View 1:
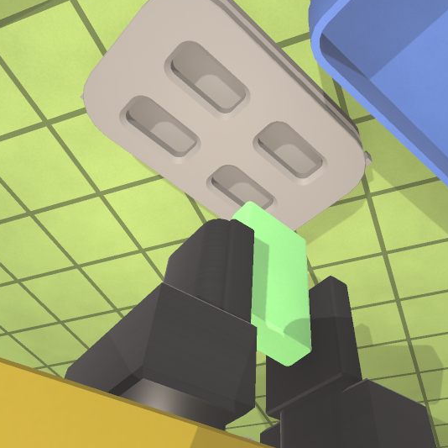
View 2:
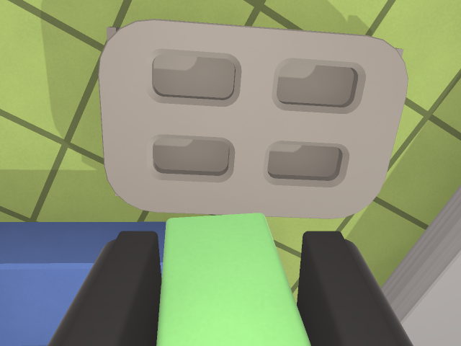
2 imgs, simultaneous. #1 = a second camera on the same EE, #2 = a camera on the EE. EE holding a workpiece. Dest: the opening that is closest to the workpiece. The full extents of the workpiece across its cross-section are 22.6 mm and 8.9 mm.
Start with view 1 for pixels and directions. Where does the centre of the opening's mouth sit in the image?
(290, 154)
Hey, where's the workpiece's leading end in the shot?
(269, 229)
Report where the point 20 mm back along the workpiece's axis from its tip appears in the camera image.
(266, 277)
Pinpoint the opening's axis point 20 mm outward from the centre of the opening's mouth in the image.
(290, 186)
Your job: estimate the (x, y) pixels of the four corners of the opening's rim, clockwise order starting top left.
(253, 143), (278, 121), (327, 165), (301, 184)
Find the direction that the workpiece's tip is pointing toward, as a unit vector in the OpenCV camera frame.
[0.03, -0.53, 0.85]
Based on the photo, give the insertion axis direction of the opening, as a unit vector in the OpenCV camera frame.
[0.03, -0.61, 0.79]
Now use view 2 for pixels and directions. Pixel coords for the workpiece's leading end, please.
(216, 230)
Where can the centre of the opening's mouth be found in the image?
(190, 159)
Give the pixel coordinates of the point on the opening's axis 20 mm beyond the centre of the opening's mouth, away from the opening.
(187, 182)
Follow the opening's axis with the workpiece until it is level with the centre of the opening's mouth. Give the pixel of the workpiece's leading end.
(214, 158)
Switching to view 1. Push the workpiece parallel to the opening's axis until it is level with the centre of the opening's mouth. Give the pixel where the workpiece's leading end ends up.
(274, 143)
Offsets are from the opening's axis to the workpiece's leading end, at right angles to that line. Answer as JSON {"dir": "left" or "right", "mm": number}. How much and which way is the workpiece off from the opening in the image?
{"dir": "left", "mm": 6}
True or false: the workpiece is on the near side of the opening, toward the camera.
True
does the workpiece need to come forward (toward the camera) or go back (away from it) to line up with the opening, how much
back, 5 mm
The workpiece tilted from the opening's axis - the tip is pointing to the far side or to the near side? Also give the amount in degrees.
far side, 5 degrees
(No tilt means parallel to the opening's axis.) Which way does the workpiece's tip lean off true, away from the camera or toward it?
Away
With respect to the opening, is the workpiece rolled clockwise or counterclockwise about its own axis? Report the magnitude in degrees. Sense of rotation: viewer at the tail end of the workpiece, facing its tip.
counterclockwise, 4 degrees
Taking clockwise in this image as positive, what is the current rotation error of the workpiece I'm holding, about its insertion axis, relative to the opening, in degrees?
-4°
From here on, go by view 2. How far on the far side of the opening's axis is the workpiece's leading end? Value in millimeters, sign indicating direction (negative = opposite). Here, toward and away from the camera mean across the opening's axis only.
-1
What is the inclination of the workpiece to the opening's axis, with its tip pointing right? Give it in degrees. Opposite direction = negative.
-4
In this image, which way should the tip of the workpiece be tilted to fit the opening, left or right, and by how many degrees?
Right, 4 degrees
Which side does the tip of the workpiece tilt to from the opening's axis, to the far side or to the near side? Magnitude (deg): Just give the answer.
near side, 4 degrees
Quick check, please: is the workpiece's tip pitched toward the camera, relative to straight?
Yes
